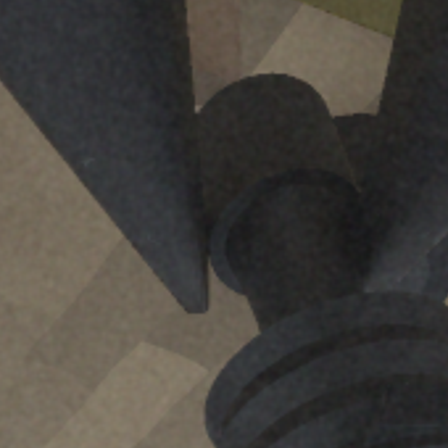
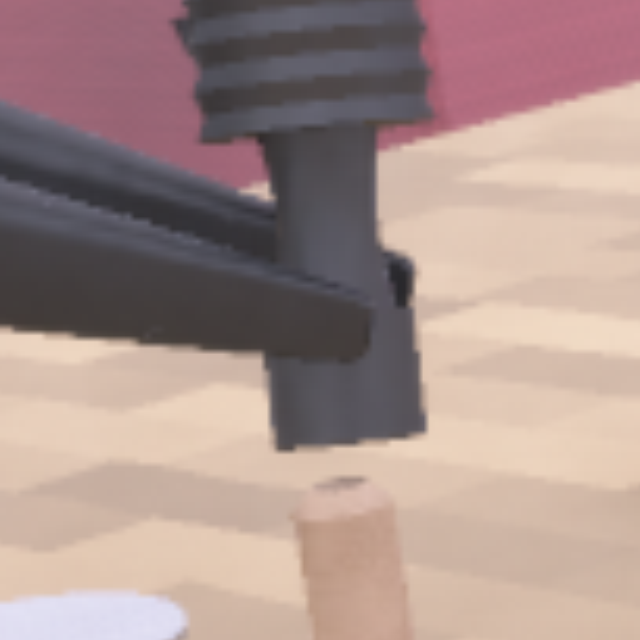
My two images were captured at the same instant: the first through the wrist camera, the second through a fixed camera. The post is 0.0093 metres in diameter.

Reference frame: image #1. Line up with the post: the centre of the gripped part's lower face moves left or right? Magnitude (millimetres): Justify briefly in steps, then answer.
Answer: Leading end at x=257, y=145, post at x=194, y=130
Gap along the axis ≈ 2.3 mm
Pushed straight on, it lands at x=256, y=127
Its miss has a component of 62.7 px right
Scale that way ≈ 10.58 px/mm
Offset = 62.7 / 10.58 = 5.9 mm
Answer: 5.9 mm left
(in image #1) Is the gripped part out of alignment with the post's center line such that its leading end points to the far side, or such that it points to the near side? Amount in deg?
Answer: 1 degree to the far side
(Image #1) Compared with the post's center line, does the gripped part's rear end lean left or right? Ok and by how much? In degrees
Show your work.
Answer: Leading end at x=257, y=145
30 mm back along its center line: x=341, y=404
If it were straight, that would be at x=265, y=415
The difference has a component of 76.0 px right
At about 12.42 px/mm, that's 76.0 / 12.42 = 6.1 mm
Its rear end leans asin(6.1 / 30) = 12° that way, so its leading end points left
Answer: 12 degrees right
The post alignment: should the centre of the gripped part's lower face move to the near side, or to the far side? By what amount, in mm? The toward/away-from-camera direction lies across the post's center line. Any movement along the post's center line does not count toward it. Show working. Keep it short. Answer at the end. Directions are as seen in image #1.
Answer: Image #1: leading end at x=257, y=145, post at x=194, y=130
Image #2: leading end at x=350, y=443, post at x=338, y=484
Let g be the gap along the axis, d the offset away from image #1's camera, and s the offset to the right in image #1
s ≈ 5.9 mm
In image #1 it looks 1.0 mm out along the axis: 0.63 g + 0.78 d - 0.04 s = 1.0
In image #2 it looks 3.6 mm out along the axis: 0.97 g - 0.08 d + 0.22 s = 3.6
Solving: g = 2.3 mm, d = -0.3 mm
Answer: 0.3 mm to the far side
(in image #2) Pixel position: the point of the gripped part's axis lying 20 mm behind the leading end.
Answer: x=327, y=227
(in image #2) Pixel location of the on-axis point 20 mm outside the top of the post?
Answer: x=304, y=271
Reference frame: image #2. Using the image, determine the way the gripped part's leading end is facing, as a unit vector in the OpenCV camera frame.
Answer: [0.10, 0.99, 0.04]
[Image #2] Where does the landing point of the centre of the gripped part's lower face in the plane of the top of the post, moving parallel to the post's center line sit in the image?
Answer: x=354, y=467
